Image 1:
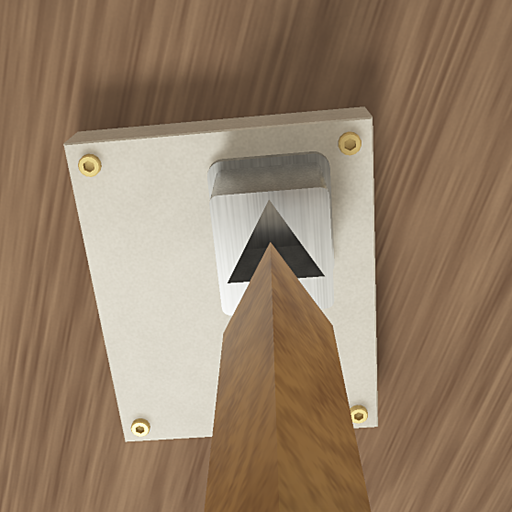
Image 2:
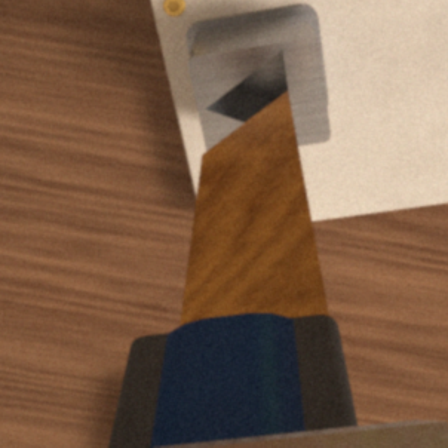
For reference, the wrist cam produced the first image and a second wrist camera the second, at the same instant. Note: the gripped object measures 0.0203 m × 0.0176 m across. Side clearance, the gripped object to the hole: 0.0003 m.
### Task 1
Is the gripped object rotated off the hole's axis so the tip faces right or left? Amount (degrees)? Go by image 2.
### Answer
0.0°
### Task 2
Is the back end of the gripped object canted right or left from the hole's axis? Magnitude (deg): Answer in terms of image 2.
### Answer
0.0°
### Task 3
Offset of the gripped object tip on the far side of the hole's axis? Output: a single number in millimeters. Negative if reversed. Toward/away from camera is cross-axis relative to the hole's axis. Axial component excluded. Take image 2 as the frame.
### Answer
0.0
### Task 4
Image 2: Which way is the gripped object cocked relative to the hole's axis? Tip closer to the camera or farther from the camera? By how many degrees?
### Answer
farther, 0.2°
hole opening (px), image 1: [273, 254]
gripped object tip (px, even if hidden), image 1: [275, 298]
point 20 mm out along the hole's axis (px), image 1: [275, 298]
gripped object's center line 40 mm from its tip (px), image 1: [281, 450]
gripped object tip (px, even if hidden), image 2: [263, 142]
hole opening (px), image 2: [260, 100]
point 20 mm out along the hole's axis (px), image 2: [263, 142]
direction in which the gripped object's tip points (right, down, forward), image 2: [0.02, -0.38, 0.93]
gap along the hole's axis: 19.9 mm
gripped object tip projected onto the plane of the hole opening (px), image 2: [260, 100]
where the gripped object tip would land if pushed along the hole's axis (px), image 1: [273, 254]
